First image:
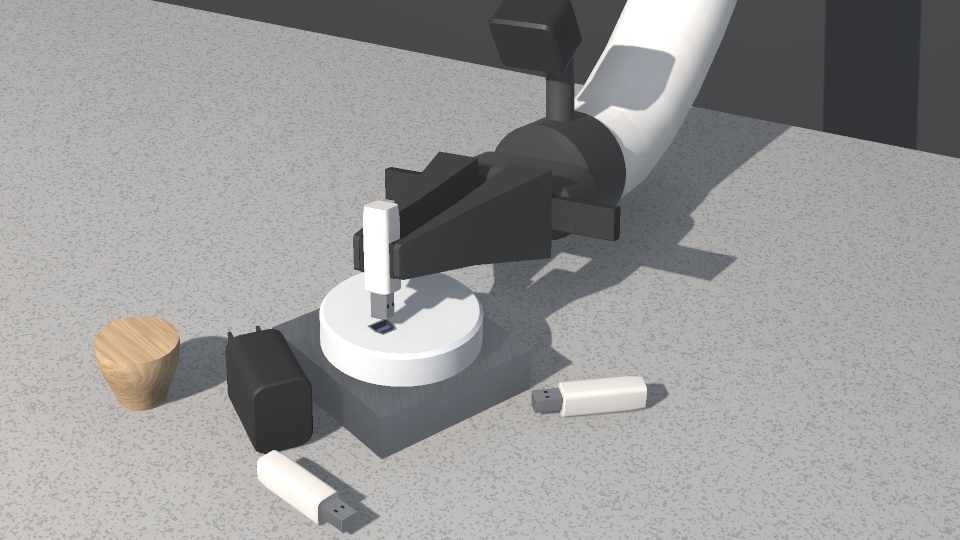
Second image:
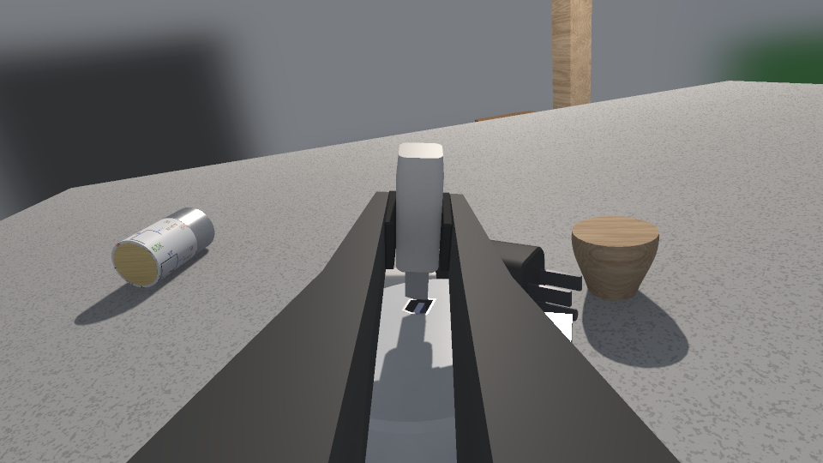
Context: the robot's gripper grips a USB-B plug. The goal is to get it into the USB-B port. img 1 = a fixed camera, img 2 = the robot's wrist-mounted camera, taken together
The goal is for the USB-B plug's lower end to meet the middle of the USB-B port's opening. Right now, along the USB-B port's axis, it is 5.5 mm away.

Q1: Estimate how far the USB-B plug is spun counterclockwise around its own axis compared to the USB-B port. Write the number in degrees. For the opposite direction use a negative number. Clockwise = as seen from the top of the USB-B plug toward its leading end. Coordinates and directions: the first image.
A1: 18
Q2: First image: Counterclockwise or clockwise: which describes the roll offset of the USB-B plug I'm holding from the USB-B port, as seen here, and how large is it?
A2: Counterclockwise, 18°.
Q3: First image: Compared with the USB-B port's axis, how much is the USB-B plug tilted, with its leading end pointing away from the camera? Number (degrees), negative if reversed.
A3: -13
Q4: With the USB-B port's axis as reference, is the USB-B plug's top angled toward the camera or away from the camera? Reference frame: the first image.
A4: away
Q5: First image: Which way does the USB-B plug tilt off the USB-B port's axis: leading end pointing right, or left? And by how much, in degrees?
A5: right, 1 degree
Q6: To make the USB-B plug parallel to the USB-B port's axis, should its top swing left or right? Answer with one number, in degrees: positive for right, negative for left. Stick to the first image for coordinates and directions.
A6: 1
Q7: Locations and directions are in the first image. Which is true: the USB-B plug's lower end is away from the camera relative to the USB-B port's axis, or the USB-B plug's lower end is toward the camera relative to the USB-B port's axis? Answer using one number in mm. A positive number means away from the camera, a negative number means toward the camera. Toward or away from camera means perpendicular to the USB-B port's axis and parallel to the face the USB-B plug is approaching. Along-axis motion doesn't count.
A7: 0
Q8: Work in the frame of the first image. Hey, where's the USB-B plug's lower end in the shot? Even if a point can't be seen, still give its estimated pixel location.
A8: [383, 316]
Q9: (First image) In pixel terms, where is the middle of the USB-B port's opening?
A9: [383, 327]
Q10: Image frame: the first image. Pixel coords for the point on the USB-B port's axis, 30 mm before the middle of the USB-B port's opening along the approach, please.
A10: [383, 267]
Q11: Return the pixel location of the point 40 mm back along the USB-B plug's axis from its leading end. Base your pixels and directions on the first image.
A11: [381, 226]
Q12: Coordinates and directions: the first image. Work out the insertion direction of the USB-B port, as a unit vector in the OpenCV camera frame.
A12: [-0.03, 0.84, 0.54]
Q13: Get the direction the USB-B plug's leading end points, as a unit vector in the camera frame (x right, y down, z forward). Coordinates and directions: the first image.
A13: [0.00, 0.95, 0.33]
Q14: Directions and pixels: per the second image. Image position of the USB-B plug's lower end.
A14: [416, 291]
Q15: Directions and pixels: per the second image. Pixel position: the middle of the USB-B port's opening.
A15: [418, 305]
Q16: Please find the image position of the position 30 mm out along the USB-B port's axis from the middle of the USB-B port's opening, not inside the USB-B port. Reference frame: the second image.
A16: [406, 222]
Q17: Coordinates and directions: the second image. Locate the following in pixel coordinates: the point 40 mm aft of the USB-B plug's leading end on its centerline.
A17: [419, 181]
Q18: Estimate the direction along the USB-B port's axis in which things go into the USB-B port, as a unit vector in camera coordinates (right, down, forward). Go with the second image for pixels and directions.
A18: [0.13, 0.92, 0.37]
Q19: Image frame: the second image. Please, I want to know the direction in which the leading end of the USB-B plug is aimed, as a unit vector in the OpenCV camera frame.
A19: [-0.02, 0.85, 0.53]
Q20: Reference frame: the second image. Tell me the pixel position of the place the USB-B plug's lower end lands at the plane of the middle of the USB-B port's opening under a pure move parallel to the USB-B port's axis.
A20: [418, 306]
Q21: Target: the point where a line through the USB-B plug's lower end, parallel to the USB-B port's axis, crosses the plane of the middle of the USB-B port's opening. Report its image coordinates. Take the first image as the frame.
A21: [383, 326]
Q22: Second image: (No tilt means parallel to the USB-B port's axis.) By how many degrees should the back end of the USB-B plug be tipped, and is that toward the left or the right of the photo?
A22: 8°, toward the left.
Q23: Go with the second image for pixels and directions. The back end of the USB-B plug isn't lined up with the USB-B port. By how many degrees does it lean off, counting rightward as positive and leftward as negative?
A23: +8°
